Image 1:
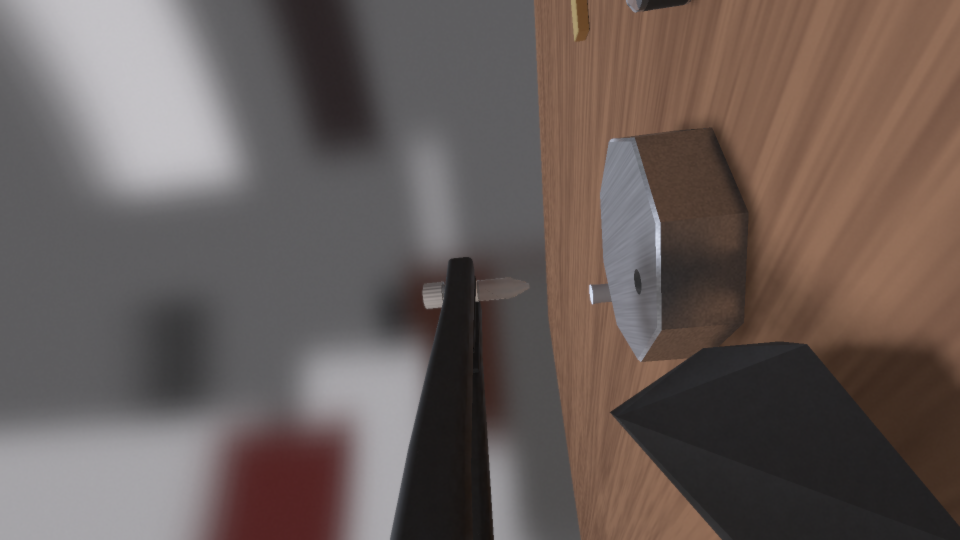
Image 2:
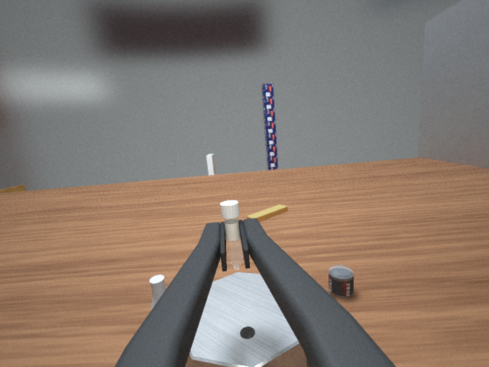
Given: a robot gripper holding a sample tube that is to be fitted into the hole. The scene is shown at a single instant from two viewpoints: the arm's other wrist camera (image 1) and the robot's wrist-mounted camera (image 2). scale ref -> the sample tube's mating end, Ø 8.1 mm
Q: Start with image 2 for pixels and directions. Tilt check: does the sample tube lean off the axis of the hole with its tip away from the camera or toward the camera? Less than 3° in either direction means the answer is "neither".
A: neither

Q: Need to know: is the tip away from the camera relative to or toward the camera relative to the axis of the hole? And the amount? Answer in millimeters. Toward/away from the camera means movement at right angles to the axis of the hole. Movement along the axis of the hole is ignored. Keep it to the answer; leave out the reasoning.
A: Away, 6.1 mm

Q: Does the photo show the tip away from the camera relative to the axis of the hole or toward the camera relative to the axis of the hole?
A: Away
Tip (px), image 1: (529, 285)
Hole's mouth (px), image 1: (637, 281)
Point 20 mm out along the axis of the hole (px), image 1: (581, 287)
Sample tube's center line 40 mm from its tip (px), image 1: (427, 295)
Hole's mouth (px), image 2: (247, 332)
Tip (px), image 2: (236, 269)
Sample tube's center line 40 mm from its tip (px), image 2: (229, 204)
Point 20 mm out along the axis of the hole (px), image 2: (244, 303)
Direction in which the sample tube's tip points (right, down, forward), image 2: [0.10, 0.97, 0.20]
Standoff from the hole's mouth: 38.9 mm
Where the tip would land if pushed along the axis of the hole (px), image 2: (242, 325)
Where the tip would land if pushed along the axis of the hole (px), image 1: (632, 275)
